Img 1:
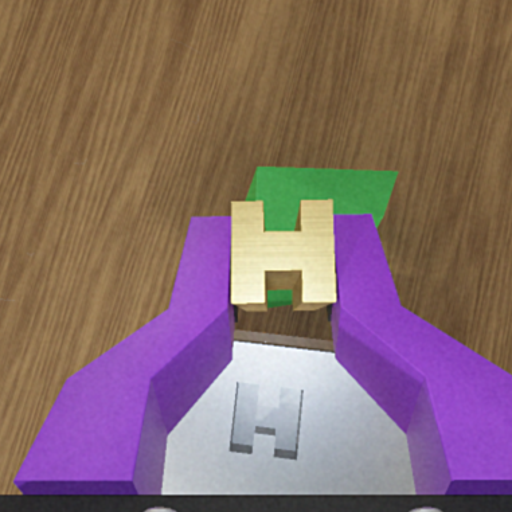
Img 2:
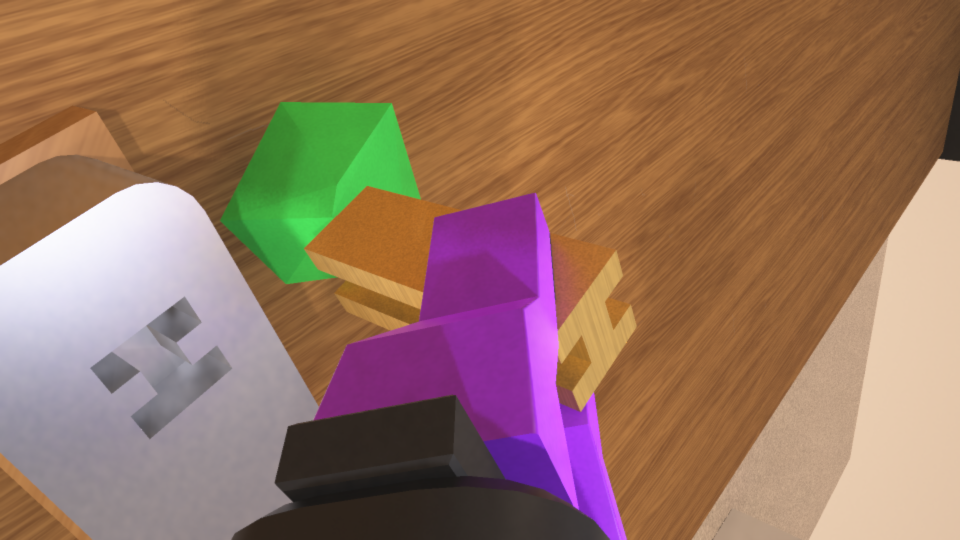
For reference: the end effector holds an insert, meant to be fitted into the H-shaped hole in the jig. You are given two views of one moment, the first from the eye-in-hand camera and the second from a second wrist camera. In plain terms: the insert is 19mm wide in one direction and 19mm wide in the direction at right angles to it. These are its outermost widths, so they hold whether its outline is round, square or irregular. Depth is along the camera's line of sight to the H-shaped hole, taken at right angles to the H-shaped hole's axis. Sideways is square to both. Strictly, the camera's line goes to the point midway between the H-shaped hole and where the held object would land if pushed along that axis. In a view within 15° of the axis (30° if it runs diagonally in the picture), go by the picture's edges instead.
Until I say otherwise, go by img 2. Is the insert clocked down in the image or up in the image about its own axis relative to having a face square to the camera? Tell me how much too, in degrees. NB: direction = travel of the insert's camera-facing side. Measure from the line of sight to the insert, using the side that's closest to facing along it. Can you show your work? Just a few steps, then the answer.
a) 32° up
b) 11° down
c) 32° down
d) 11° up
Across its tip, its midline runs from [326, 281] to [385, 219]
Square to the camera, that would run from [341, 292] to [371, 206]
So it's rolled about 32° up in the image
So: a
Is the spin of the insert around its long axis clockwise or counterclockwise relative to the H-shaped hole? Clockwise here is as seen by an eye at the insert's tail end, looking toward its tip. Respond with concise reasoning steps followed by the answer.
Across its tip, its midline runs from [326, 281] to [385, 219]
Matched to the H-shaped hole, that would run from [323, 277] to [387, 223]
So it's rolled about 7° counterclockwise
So: counterclockwise
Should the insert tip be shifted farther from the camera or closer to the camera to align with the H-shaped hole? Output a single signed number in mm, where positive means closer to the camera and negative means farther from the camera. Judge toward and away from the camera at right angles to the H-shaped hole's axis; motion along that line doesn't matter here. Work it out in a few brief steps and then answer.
Tip at [356, 249], H-shaped hole at [167, 368]
Gap along the axis ≈ 10.8 mm
Pushed straight in, it lands at [324, 238]
Its miss has a component of 77.7 px farther from the camera
Scale that way ≈ 4.09 px/mm
Offset = 77.7 / 4.09 = 19.0 mm
So: +19.0
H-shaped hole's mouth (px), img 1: [266, 420]
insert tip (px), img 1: [279, 277]
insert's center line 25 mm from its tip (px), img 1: [280, 268]
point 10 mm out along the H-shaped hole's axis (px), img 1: [266, 426]
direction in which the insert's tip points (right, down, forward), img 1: [0.04, 0.16, 0.99]
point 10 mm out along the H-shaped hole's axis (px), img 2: [194, 386]
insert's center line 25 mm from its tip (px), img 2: [444, 279]
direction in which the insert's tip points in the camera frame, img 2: [-0.76, -0.24, 0.61]
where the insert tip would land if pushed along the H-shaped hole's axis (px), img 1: [279, 280]
